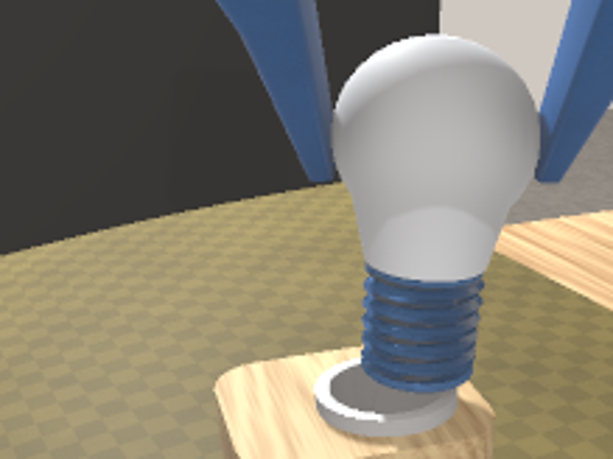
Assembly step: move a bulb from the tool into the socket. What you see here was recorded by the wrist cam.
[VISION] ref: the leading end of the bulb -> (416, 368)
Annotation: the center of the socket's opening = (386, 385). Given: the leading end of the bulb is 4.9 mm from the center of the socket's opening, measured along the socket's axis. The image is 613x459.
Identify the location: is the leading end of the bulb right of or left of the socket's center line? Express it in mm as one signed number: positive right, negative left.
6.9

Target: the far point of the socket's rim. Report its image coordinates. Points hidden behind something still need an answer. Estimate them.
(387, 360)

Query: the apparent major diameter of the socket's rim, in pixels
116 px

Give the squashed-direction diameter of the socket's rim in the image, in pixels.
53 px

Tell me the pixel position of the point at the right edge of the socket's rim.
(444, 385)

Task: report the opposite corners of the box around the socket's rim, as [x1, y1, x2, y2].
[328, 360, 444, 413]

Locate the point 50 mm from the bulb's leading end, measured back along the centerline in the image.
(434, 150)

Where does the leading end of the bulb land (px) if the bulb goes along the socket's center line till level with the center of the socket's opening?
(416, 387)
